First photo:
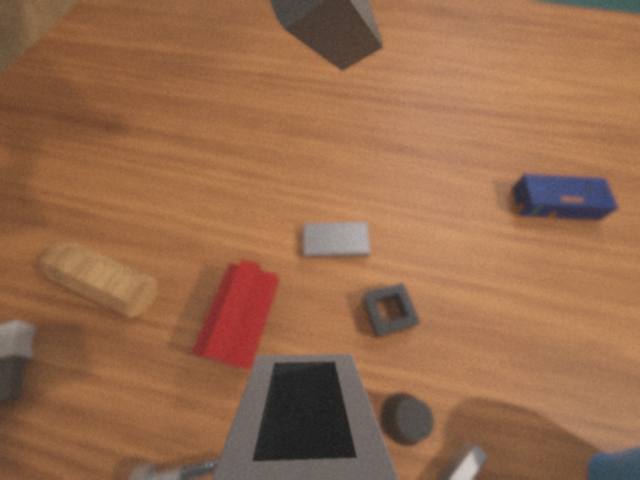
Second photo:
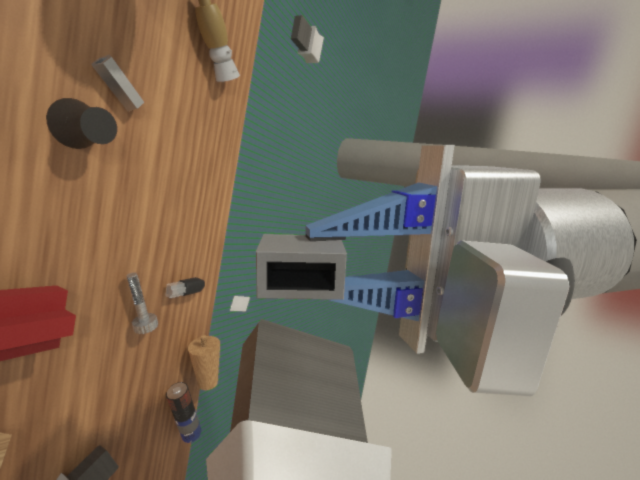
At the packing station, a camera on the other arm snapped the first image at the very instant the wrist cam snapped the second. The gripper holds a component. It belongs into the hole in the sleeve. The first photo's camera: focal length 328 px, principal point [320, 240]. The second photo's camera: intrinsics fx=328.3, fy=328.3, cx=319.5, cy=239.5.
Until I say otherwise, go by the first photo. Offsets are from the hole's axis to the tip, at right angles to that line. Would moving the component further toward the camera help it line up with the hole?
Yes
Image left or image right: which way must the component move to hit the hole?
Image left
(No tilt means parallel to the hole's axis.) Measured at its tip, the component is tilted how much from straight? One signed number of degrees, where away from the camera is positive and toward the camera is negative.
+3°
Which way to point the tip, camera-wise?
Toward the camera.
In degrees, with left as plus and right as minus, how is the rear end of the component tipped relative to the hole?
+21°
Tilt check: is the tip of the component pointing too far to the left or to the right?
right
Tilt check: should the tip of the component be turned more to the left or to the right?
left
